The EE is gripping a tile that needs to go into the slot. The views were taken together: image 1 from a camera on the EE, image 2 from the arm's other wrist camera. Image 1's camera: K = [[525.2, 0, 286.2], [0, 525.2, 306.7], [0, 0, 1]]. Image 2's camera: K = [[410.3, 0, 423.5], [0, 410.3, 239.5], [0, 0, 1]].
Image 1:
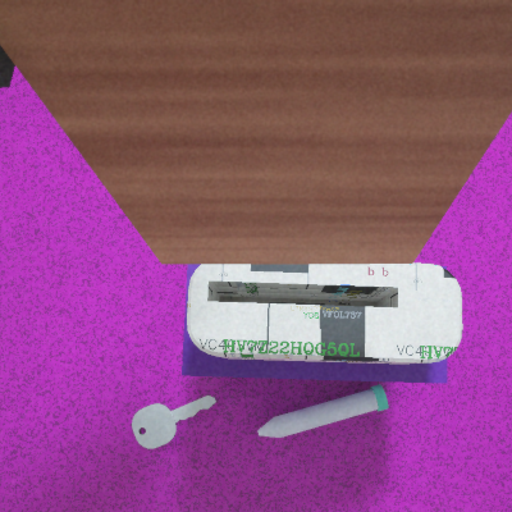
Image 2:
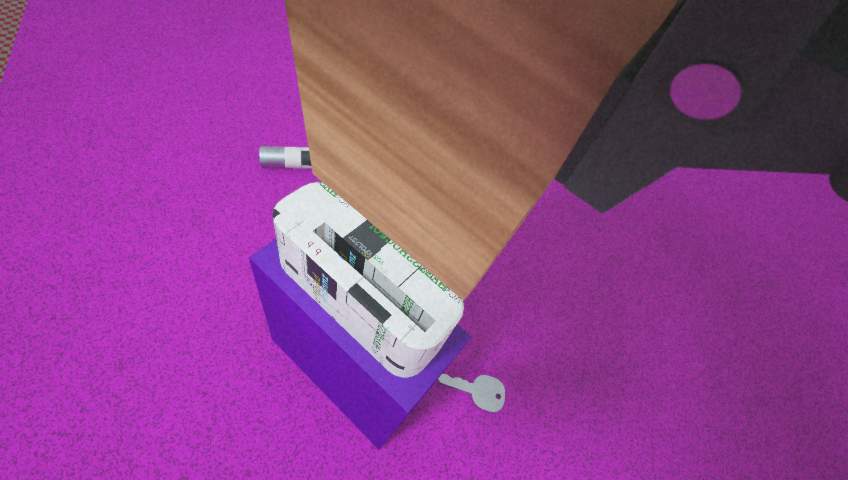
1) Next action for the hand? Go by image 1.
Tilt the tile's top 2 degrees right and 8 degrees toward the bottom of the picture, pivoting on its leading end. Shift the tile 6 mm right and 4 mm toward the bottom of the picture. Then guide it straight in.
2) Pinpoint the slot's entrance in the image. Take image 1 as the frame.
x=303, y=294
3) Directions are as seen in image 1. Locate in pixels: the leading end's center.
x=286, y=252
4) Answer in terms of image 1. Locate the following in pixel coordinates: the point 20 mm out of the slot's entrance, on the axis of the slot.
x=307, y=283
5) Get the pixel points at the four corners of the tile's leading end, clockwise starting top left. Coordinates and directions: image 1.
x=163, y=241, x=411, y=240, x=412, y=264, x=162, y=264
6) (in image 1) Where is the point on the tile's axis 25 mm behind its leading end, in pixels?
x=285, y=206
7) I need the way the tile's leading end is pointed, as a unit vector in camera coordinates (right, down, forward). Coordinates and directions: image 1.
[0.01, 0.25, 0.97]
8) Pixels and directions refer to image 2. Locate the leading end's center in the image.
x=391, y=228
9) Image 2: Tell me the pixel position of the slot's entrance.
x=371, y=274
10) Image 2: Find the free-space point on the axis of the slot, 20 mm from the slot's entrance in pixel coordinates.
x=377, y=246
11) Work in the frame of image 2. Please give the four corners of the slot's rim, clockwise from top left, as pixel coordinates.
x=312, y=230, x=324, y=222, x=436, y=320, x=424, y=332
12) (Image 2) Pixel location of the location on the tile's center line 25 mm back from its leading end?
x=398, y=179
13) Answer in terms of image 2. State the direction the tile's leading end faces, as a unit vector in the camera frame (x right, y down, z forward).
[-0.14, 0.45, 0.88]
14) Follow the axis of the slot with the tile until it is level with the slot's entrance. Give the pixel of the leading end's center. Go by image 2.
x=376, y=291
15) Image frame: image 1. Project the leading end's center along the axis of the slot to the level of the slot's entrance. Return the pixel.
x=283, y=281
